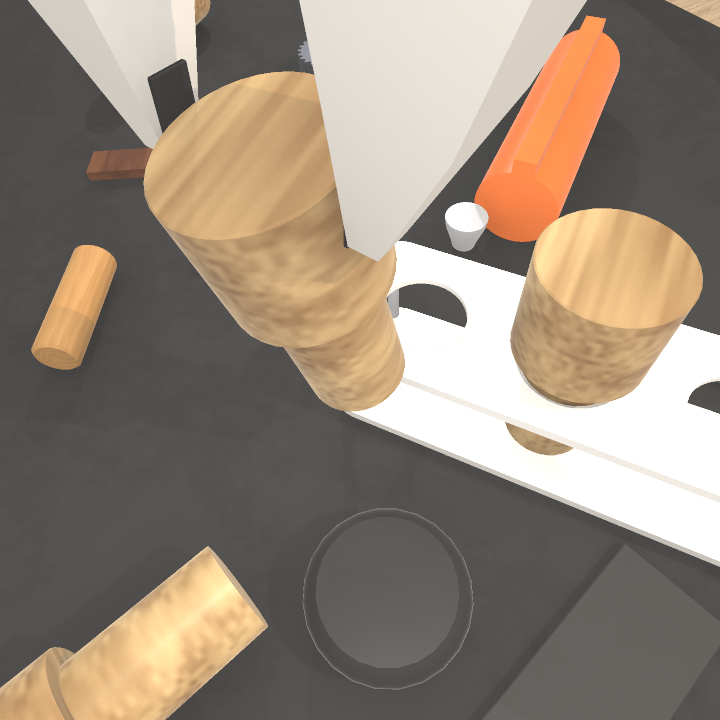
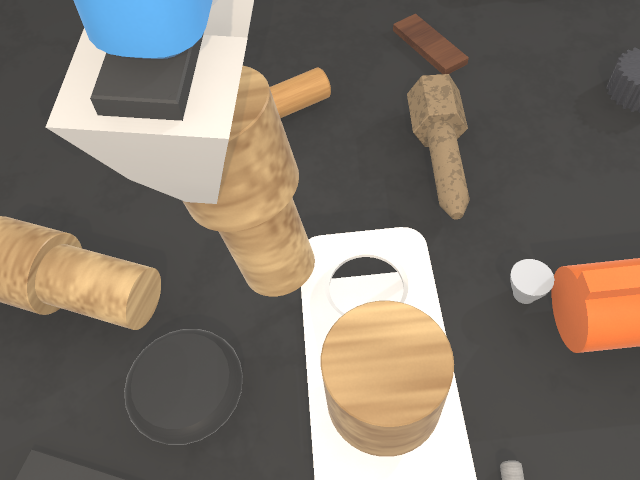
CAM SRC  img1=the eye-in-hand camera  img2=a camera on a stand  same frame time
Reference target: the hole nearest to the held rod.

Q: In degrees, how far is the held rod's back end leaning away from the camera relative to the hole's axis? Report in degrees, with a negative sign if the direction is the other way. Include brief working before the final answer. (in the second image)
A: Lower end at (279, 265)
50 mm back along its center line: (243, 188)
If it were straight, that would be at (263, 196)
The difference has a component of 12.2 px away from the camera
At about 2.13 px/mm, that's 12.2 / 2.13 = 5.7 mm
Its back end leans asin(5.7 / 50) = 7° that way, so its lower end points towards the camera
Answer: 7
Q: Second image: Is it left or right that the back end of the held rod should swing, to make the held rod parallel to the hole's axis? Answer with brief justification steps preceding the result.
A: Lower end at (279, 265)
50 mm back along its center line: (243, 188)
If it were straight, that would be at (263, 196)
The difference has a component of 19.6 px left
At about 2.7 px/mm, that's 19.6 / 2.7 = 7.3 mm
Its back end leans asin(7.3 / 50) = 8° that way, so its lower end points right
Answer: right
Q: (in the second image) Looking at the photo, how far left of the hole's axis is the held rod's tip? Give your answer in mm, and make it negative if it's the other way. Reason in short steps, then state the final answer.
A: Lower end at (279, 265), hole at (366, 284)
Gap along the axis ≈ 9.9 mm
Pushed straight in, it lands at (282, 276)
Its miss has a component of 82.7 px left
Scale that way ≈ 2.24 px/mm
Offset = 82.7 / 2.24 = 36.9 mm
Answer: 36.9
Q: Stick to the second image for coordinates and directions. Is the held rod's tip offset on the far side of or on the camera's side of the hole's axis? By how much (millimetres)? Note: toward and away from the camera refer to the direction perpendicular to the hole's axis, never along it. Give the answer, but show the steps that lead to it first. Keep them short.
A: The second image: lower end at (279, 265), hole at (366, 284)
The first image: lower end at (356, 366), hole at (422, 310)
Let g be the gap along the axis, d the offset away from the second image's camera, and s the offset to the right in the second image
s ≈ -36.9 mm
In the second image it looks 7.6 mm out along the axis: 0.48 g + 0.87 d + 0.13 s = 7.6
In the first image it looks -20.1 mm across the axis (right is positive): -0.95 d + 0.32 s = -20.1
Solving: g = 10.0 mm, d = 8.7 mm
Answer: 8.7 mm to the far side
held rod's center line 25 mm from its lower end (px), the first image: (336, 326)
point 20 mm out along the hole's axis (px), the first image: (424, 273)
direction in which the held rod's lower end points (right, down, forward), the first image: [0.22, 0.47, 0.86]
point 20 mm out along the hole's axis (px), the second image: (366, 260)
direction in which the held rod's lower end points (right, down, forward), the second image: [0.22, 0.62, 0.76]
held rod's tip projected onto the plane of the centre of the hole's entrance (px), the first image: (358, 382)
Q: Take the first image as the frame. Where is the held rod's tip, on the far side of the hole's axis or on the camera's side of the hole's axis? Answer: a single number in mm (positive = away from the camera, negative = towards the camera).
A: -30.3
